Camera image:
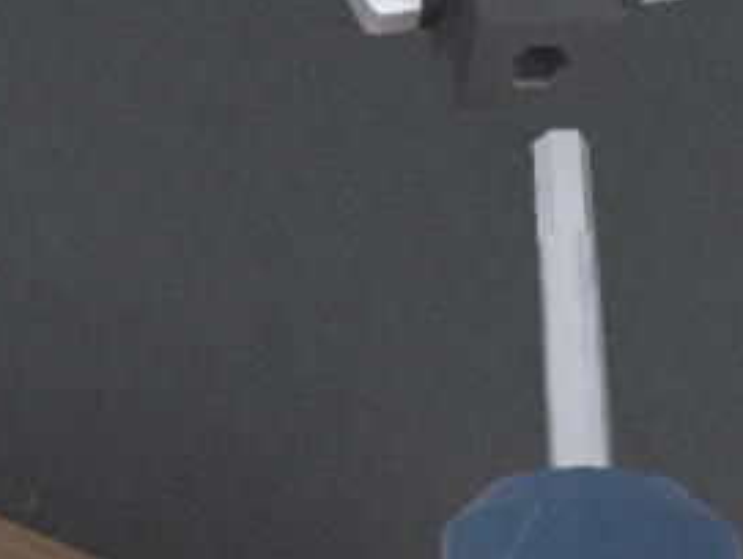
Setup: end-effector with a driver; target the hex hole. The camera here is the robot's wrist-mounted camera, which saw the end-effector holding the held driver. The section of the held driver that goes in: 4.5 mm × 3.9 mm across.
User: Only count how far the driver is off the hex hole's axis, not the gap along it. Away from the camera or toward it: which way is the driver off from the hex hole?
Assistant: away
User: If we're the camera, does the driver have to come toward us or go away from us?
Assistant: toward us
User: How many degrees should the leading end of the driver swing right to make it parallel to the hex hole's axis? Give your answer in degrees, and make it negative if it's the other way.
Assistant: -6
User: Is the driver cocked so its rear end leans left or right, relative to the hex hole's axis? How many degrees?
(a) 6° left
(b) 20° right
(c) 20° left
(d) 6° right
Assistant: a
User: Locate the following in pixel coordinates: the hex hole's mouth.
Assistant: [538, 67]
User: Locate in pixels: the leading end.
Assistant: [560, 141]
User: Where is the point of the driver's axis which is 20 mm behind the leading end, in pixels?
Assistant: [574, 360]
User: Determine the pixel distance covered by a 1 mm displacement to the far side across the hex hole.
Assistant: 7.4
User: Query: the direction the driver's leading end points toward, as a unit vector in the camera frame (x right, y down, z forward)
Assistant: [0.07, -0.86, 0.50]
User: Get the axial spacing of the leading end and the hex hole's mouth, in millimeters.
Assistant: 7.1 mm
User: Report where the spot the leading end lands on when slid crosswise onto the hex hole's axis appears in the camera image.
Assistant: [551, 133]
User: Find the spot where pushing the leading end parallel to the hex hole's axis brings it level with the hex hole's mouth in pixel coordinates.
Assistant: [546, 76]
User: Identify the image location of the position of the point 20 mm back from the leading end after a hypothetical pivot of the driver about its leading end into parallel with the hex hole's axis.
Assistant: [606, 361]
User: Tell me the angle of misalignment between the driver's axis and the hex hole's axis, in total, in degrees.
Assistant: 7°
